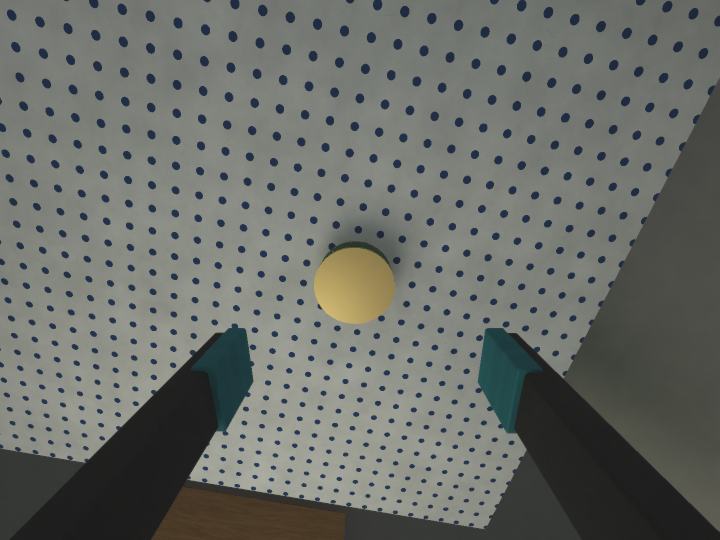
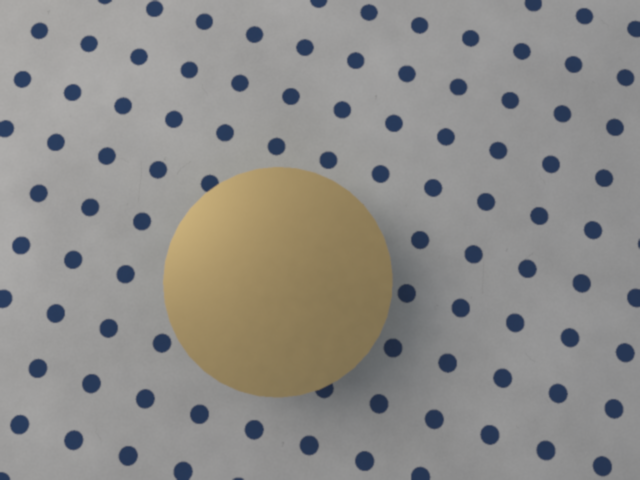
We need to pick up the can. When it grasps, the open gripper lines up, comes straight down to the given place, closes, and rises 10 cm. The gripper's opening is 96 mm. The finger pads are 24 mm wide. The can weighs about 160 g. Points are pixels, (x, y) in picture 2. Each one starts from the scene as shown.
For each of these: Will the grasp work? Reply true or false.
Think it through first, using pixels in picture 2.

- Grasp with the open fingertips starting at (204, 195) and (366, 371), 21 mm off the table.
Way in: clear.
The fingers overlap it by 14 mm from their tips.
Width at the pads: 84 mm
Once gripped, the pads press on it head-on.
Weight: about 160 g
Center of mass: (282, 279), 0 mm horizontally from the middle of where it's gripped
The pads can hold that.
Answer: true

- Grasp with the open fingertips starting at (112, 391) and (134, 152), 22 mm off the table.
Way in: clear.
Between the pads: nothing. They close 9 mm to the side of it.
Answer: false

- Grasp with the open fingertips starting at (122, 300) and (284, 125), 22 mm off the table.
Way in: clear.
The fingers overlap it by 13 mm from their tips.
They meet a corner or a slope.
That's too steep for friction to hold.
Answer: false

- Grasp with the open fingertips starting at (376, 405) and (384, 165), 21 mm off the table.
Way in: clear.
The fingers overlap it by 14 mm from their tips.
They meet a corner or a slope.
That's too steep for friction to hold.
Answer: false

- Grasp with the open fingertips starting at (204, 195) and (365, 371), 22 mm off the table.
Way in: clear.
The fingers overlap it by 13 mm from their tips.
Width at the pads: 84 mm
Once gripped, the pads press on it head-on.
Weight: about 160 g
Center of mass: (282, 279), 0 mm horizontally from the middle of where it's gripped
The pads can hold that.
Answer: true
